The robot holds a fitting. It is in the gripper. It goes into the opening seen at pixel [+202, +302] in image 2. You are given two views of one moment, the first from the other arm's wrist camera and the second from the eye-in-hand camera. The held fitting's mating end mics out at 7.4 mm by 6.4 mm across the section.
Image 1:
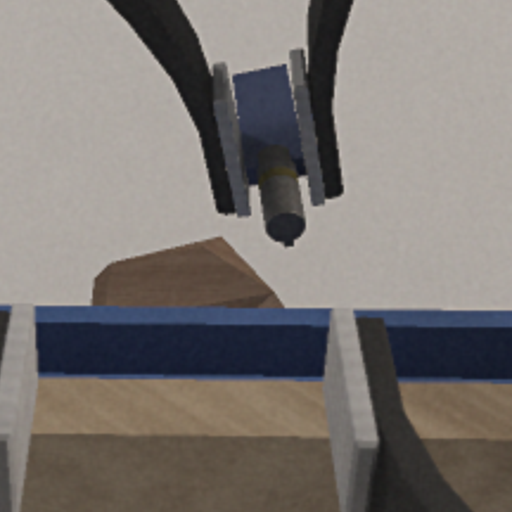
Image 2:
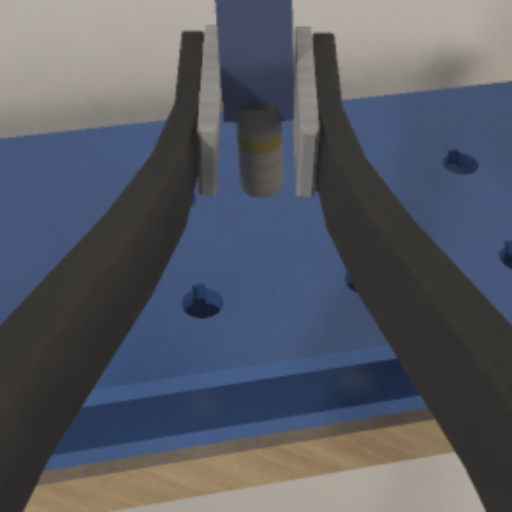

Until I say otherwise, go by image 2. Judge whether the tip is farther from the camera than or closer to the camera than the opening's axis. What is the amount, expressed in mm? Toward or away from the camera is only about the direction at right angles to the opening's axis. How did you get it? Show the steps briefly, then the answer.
Image 2: tip at (261, 183), opening at (202, 302)
Image 1: tip at (285, 227), opening at (235, 388)
Let g be the gap along the axis, d the offset away from image 2's camera, and s the offset to the right in image 2
s ≈ 9.3 mm
In image 2 it looks 16.9 mm out along the axis: 0.71 g + 0.71 d - 0.03 s = 16.9
In image 1 it looks 24.5 mm out along the axis: 0.68 g - 0.73 d + 0.09 s = 24.5
Solving: g = 29.3 mm, d = -5.1 mm
Answer: closer, 5.1 mm
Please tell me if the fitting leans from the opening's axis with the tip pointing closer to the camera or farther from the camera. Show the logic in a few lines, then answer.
Tip at (261, 183)
30 mm back along its center line: (254, 15)
If it were straight, that would be at (264, 2)
The difference has a component of 11.0 px closer to the camera
At about 3.74 px/mm, that's 11.0 / 3.74 = 2.9 mm
Its back end leans asin(2.9 / 30) = 6° that way, so its tip points farther from the camera
Answer: farther
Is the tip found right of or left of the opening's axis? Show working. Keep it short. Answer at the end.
Tip at (261, 183), opening at (202, 302)
Gap along the axis ≈ 29.4 mm
Pushed straight in, it lands at (259, 325)
Its miss has a component of 56.6 px right
Scale that way ≈ 6.08 px/mm
Offset = 56.6 / 6.08 = 9.3 mm
Answer: right
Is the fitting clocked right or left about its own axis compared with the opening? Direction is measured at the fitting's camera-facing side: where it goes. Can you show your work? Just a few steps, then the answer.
Across its tip, its midline runs from (240, 183) to (283, 182)
Matched to the opening, that would run from (240, 187) to (282, 179)
So it's rolled about 12° left
Answer: left
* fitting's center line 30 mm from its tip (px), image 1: (266, 111)
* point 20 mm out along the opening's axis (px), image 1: (232, 299)
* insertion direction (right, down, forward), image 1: [-0.02, 0.68, -0.73]
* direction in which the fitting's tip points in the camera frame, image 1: [0.04, 0.74, -0.67]
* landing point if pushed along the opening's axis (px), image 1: (297, 353)
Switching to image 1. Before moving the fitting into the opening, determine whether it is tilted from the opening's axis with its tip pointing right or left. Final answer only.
right
